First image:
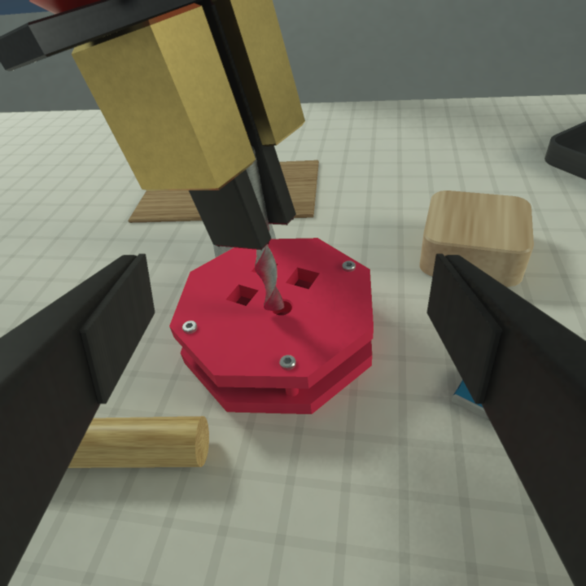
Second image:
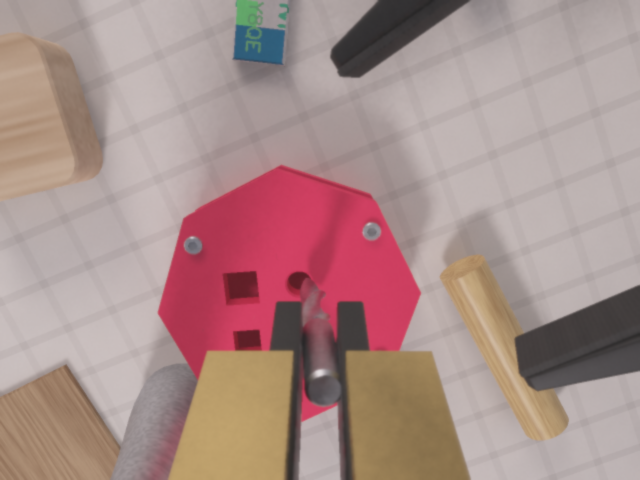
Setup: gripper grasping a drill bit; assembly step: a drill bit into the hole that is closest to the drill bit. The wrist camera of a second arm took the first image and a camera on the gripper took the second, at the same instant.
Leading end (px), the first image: (274, 307)
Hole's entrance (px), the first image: (281, 307)
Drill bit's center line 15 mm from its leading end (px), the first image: (268, 280)
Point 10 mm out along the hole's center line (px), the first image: (279, 289)
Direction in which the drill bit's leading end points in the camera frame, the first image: [0.12, 0.69, 0.71]
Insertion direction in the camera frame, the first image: [0.09, 0.73, 0.68]
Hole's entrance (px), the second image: (299, 283)
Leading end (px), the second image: (312, 288)
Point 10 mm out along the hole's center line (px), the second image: (298, 293)
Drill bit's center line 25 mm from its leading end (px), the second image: (315, 315)
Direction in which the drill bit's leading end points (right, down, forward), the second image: [-0.05, -0.21, 0.98]
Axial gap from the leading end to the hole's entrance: 3.5 mm
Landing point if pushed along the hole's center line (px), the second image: (312, 285)
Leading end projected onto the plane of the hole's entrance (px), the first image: (275, 313)
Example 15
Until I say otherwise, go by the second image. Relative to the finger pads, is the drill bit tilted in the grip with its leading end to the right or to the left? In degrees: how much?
3 degrees left
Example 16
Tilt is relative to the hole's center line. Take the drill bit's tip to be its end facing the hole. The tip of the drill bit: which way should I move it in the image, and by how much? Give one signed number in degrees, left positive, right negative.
-3°
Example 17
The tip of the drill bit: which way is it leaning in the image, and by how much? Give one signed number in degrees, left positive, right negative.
3°
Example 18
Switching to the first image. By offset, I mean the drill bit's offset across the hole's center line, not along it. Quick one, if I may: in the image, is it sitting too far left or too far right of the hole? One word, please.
left
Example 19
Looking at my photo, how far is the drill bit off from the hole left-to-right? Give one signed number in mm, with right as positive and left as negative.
-3.1 mm
